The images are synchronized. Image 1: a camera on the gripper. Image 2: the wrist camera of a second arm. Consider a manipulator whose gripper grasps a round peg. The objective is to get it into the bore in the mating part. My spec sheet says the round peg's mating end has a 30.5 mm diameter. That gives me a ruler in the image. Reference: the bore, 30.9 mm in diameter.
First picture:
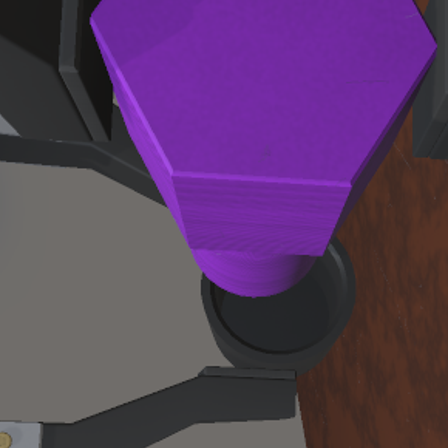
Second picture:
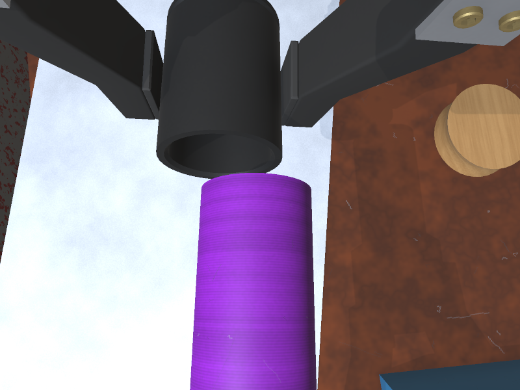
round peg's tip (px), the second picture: (256, 191)
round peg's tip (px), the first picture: (255, 231)
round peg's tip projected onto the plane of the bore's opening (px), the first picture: (255, 243)
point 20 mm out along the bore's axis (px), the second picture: (218, 223)
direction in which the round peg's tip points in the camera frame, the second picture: [0.01, -0.96, 0.28]
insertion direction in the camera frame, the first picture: [-0.11, 0.14, 0.98]
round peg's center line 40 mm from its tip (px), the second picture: (254, 343)
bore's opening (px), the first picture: (279, 286)
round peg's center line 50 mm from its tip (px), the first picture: (259, 165)
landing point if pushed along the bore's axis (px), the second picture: (256, 151)
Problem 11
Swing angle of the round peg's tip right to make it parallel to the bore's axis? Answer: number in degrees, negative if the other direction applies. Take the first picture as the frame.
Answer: 1
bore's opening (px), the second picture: (220, 158)
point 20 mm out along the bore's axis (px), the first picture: (281, 269)
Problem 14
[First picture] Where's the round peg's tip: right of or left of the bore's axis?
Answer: left
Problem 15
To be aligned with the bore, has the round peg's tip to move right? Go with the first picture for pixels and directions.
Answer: yes
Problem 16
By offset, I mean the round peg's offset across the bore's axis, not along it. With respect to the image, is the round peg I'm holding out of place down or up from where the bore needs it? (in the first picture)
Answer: up
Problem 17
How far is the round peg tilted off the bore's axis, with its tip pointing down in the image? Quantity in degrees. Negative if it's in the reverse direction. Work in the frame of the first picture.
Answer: -1
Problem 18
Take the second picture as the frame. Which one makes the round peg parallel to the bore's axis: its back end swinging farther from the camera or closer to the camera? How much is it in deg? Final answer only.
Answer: closer, 1 deg
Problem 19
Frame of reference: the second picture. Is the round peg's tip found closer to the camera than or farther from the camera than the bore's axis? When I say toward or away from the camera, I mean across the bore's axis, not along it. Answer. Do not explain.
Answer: closer
